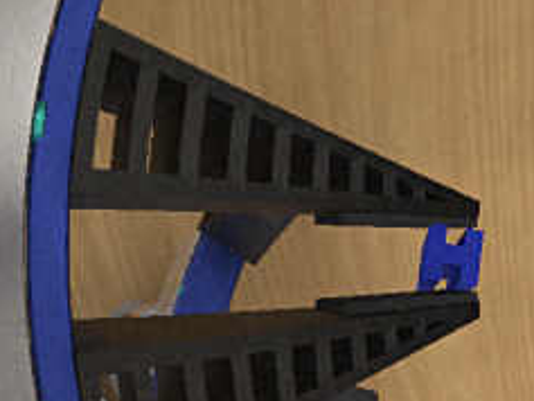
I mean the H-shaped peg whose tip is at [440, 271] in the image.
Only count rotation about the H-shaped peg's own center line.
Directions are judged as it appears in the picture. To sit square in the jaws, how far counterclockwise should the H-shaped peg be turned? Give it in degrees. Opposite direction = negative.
9
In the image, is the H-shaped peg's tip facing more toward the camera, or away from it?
Away
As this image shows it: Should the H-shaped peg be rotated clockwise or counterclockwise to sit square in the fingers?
Counterclockwise
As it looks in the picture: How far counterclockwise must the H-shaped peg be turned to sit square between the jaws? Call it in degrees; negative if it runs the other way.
9
